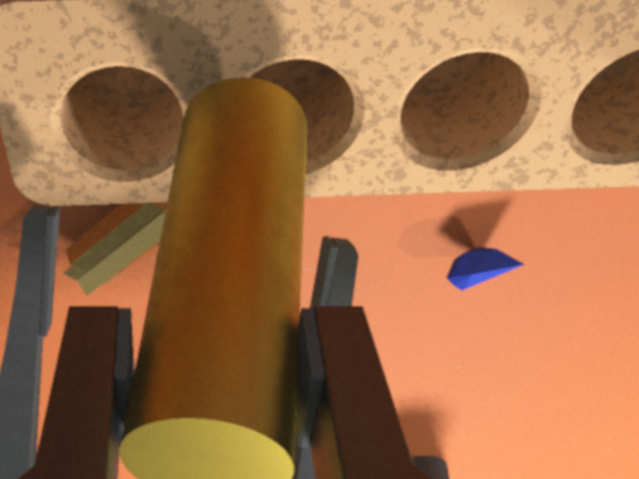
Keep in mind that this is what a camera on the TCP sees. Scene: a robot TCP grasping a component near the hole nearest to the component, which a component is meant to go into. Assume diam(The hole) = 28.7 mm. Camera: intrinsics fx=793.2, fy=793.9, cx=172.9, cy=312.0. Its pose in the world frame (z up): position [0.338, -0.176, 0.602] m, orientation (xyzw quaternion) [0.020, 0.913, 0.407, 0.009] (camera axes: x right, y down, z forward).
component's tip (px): (244, 130)
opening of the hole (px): (292, 119)
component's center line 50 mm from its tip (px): (223, 308)
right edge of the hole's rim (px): (355, 109)
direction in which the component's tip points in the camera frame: [0.13, -0.78, 0.61]
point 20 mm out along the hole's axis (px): (302, 174)
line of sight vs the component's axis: 39°
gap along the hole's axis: 9.9 mm
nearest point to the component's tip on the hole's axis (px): (297, 145)
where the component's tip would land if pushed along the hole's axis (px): (241, 104)

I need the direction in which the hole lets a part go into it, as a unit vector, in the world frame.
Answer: [0.00, 0.00, -1.00]

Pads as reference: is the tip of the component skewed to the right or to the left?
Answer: right

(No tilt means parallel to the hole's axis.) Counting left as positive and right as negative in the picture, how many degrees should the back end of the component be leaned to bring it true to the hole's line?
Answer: -8°

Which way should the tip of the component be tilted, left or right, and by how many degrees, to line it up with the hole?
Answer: Left, 8 degrees

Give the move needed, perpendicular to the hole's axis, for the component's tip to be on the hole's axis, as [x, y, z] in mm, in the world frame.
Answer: [-11.8, 4.6, 0.0]

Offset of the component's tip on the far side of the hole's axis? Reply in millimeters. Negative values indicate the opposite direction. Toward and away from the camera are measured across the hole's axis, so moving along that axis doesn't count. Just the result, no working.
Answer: -6.4

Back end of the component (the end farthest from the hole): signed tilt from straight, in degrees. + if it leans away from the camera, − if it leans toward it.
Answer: 2°

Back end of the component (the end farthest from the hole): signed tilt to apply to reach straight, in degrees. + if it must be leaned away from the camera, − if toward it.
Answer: -2°

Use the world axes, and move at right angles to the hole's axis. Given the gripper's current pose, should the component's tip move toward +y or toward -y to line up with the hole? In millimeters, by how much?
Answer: +y, 4.6 mm
